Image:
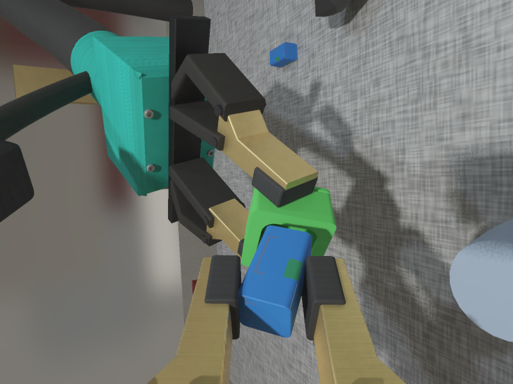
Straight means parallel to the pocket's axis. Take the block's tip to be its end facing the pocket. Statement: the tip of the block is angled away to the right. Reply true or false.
true
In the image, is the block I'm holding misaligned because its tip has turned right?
Yes
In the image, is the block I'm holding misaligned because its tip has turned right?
Yes
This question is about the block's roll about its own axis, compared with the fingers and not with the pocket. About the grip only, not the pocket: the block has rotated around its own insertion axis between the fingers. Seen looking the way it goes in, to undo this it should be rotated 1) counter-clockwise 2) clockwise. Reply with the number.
2
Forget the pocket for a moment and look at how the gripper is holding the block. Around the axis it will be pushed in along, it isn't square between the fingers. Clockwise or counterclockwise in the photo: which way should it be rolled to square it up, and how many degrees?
clockwise, 3.3 degrees
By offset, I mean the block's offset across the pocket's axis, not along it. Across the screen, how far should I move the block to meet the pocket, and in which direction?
1 mm to the left
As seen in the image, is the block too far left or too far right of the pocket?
Too far right
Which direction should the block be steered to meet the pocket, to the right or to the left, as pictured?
It should be steered to the left.
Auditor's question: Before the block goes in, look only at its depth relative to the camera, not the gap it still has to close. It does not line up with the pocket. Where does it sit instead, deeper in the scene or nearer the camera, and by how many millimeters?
Nearer the camera, 11 mm
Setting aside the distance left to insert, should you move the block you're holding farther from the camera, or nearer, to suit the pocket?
Farther
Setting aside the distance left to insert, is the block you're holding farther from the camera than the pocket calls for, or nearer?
Nearer
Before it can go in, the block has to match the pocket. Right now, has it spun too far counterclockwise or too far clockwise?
counterclockwise
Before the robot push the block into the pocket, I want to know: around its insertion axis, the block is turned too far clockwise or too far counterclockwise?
Too far counterclockwise
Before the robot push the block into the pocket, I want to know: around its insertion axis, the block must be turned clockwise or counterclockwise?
Clockwise
